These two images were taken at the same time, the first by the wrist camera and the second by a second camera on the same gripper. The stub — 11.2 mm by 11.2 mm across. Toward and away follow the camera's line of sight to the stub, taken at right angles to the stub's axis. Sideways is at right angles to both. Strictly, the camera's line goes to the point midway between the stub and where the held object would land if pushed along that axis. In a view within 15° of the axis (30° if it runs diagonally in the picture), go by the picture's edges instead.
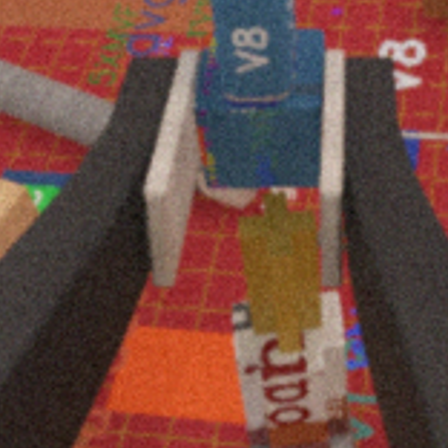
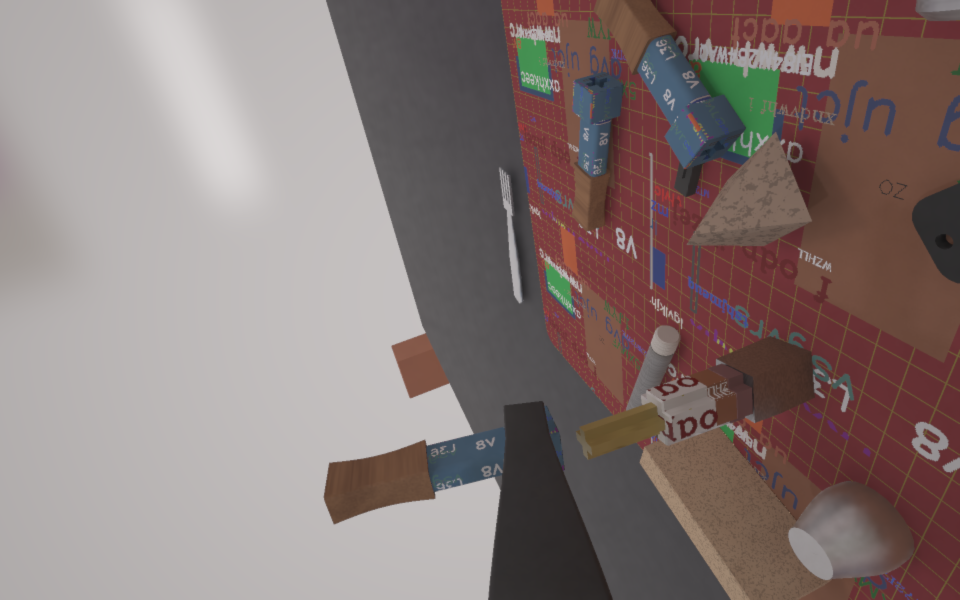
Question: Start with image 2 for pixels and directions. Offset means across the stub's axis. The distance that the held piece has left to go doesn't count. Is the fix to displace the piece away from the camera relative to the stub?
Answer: No

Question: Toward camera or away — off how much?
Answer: 7 mm away from the camera.

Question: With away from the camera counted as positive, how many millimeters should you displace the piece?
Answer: -7 mm

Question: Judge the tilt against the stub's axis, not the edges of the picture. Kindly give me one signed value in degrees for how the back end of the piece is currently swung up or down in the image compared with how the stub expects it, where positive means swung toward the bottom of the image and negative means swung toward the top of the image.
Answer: -5°

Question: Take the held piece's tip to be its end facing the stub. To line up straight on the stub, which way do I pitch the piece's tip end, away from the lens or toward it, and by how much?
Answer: Away from the lens, 7°

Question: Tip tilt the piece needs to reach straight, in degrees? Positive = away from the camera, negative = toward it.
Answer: +7°

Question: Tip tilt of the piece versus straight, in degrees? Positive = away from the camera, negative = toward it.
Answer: -7°

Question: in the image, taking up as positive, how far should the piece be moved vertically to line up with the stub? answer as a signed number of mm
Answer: -5 mm

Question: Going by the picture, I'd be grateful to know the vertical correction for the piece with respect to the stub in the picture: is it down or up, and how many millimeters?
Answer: Down, 5 mm
